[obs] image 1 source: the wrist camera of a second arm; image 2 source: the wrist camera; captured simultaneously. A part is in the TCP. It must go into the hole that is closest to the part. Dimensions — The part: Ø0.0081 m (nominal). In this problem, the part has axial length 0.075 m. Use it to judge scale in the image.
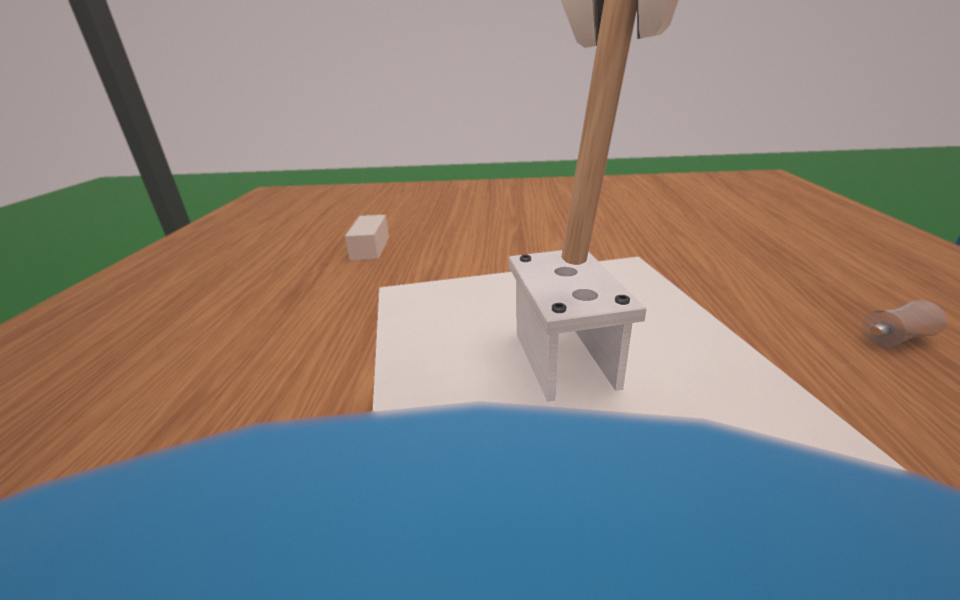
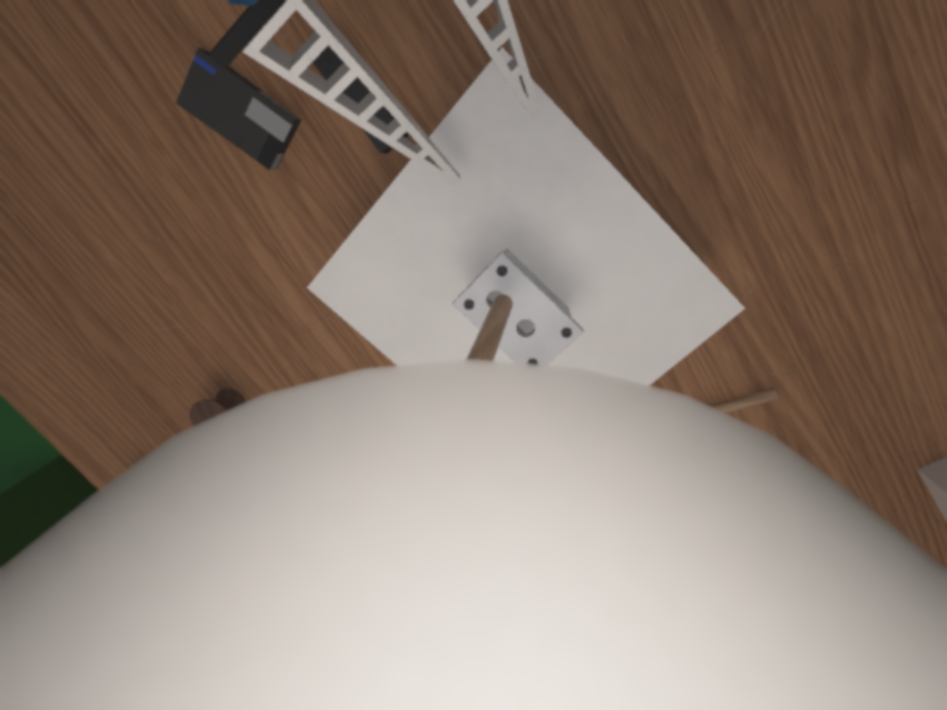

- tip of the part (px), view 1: x=573, y=260
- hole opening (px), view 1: x=584, y=294
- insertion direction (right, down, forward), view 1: [0.05, 0.87, 0.48]
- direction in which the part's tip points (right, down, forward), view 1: [-0.07, 0.87, 0.49]
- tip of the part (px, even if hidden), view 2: x=503, y=303
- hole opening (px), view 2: x=495, y=300
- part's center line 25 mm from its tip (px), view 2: x=494, y=324
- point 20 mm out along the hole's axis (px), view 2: x=493, y=313
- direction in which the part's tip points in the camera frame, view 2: [0.19, -0.42, 0.89]
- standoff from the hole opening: 12 mm
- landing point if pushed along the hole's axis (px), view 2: x=504, y=295
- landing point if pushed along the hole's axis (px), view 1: x=571, y=294
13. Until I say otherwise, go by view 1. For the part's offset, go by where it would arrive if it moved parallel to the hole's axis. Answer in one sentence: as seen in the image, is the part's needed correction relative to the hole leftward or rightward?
Its needed correction is rightward.
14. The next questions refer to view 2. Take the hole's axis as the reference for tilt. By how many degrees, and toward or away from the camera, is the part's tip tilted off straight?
4 degrees, toward the camera.
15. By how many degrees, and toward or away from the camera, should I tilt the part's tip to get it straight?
4 degrees, away from the camera.
